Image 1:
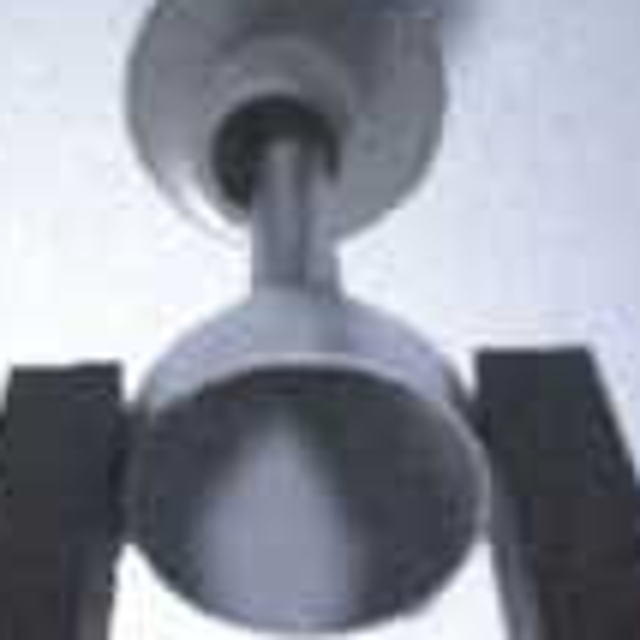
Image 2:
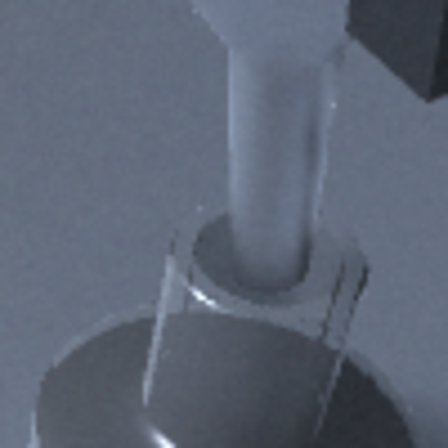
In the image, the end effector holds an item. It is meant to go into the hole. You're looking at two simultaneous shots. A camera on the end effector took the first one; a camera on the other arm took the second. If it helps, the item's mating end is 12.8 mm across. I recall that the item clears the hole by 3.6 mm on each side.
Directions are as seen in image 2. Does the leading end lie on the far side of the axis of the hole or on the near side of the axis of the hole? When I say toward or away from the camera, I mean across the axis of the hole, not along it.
near side
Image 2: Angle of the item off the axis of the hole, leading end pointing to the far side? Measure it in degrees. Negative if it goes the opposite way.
10
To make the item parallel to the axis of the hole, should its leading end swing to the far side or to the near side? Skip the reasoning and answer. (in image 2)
near side
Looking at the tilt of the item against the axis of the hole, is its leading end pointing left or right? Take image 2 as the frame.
right
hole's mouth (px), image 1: (275, 156)
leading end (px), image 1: (291, 170)
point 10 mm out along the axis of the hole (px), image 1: (272, 176)
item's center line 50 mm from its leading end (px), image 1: (298, 374)
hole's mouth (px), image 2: (269, 255)
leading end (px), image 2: (269, 263)
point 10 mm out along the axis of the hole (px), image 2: (284, 197)
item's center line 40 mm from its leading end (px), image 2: (287, 30)
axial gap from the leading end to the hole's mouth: 1.2 mm
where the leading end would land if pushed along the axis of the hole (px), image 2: (268, 270)
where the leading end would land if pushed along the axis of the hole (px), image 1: (291, 168)
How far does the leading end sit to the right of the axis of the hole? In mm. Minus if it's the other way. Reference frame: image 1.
2.6
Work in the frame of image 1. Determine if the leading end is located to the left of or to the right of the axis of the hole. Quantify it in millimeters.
right, 2.6 mm
